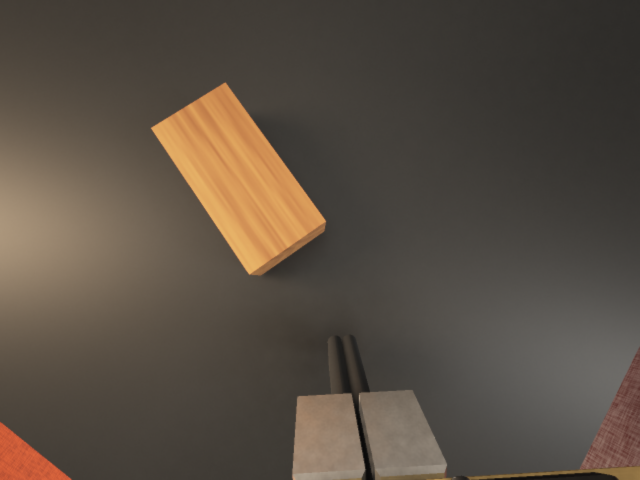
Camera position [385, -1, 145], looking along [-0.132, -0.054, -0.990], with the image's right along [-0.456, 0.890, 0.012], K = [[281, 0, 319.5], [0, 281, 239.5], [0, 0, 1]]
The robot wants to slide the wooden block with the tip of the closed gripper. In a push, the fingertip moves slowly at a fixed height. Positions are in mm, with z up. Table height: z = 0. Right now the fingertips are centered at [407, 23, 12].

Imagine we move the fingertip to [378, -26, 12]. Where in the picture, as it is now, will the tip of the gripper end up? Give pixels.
[276, 244]

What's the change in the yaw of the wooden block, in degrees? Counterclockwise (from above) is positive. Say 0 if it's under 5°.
0

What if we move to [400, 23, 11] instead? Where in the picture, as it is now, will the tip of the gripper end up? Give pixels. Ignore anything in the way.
[348, 335]

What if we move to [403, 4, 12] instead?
[307, 321]
